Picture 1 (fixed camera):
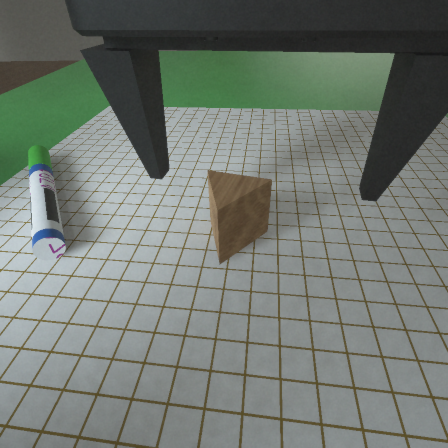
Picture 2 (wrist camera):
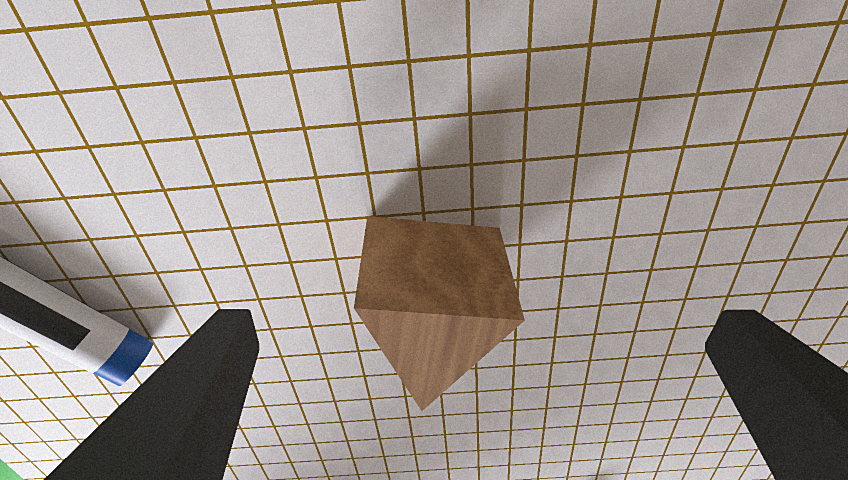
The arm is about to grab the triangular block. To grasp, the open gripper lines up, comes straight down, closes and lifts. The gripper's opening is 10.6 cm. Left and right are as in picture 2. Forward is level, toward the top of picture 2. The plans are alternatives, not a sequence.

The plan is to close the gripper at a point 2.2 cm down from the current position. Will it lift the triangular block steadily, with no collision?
Yes.

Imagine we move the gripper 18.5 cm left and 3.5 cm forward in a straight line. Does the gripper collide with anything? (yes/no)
yes

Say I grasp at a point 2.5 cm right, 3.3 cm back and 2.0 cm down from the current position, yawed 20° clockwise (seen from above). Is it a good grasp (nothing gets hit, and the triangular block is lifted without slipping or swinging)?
No.

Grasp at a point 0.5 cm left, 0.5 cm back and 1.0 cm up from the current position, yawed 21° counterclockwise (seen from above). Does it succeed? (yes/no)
no

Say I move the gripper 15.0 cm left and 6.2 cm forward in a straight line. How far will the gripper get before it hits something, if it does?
All the way
